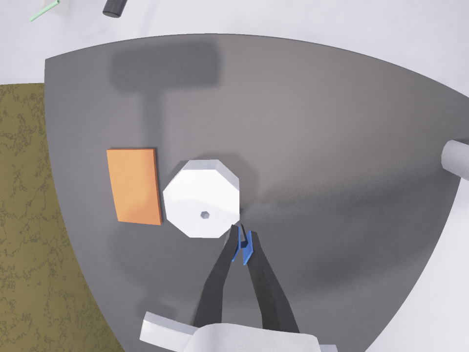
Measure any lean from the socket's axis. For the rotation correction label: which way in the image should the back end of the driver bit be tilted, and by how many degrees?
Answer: Left, 6°
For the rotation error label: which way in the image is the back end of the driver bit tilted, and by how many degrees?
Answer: Right, 6°
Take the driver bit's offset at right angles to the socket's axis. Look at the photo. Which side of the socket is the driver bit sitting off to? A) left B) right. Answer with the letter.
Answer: B
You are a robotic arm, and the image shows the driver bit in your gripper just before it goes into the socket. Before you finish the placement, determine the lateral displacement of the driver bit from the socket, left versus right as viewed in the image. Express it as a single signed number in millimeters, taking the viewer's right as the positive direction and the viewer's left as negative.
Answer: +33.1 mm
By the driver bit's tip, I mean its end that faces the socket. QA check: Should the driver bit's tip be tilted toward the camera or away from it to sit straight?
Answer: The tip should be tilted 3° toward the camera.
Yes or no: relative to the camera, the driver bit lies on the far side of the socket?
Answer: Yes
